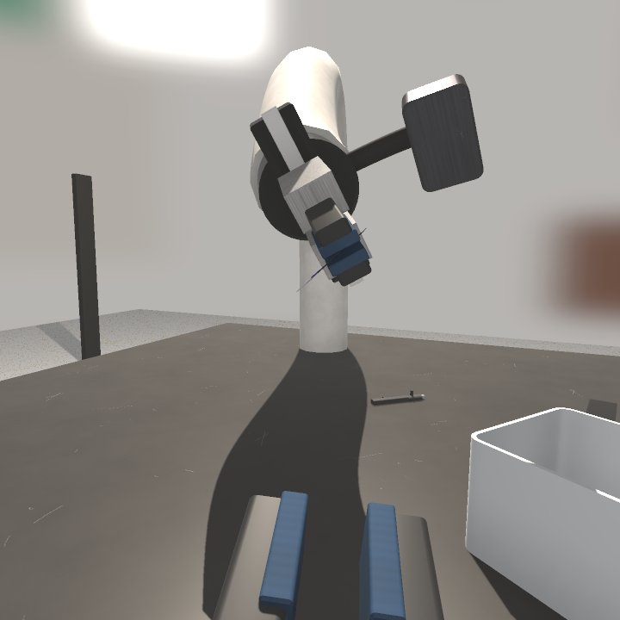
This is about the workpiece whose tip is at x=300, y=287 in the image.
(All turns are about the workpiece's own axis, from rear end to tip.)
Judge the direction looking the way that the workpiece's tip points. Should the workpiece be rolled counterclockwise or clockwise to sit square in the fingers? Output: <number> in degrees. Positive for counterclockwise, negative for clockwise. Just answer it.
+29
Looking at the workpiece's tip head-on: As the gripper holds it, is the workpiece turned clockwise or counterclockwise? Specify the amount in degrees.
counterclockwise, 29°
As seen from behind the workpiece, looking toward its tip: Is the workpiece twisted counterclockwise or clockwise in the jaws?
clockwise
